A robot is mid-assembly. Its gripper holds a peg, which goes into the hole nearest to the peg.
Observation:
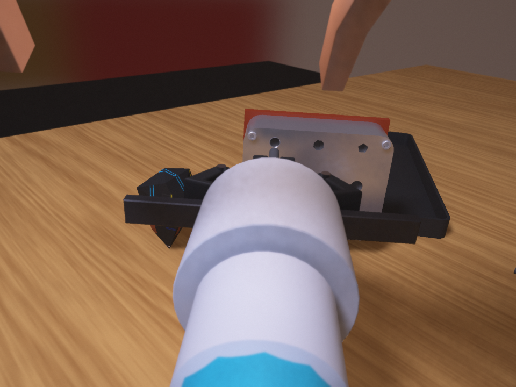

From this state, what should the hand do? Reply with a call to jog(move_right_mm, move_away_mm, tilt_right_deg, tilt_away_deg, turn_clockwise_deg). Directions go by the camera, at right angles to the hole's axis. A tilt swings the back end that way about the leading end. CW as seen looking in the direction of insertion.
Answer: jog(0.0, 0.0, 0, 0, 0)
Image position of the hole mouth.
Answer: (274, 142)
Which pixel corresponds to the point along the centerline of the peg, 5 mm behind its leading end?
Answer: (274, 155)
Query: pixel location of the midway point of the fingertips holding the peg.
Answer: (272, 177)
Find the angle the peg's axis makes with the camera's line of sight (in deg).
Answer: 21°
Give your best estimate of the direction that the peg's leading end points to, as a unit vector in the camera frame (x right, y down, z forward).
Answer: [0.05, -0.44, 0.90]
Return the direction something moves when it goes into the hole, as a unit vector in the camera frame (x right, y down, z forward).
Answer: [0.05, -0.44, 0.90]
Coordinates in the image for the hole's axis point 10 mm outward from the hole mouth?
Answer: (274, 147)
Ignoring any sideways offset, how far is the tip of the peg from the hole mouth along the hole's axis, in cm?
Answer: 1.7 cm
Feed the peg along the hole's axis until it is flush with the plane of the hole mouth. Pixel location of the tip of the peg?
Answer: (274, 142)
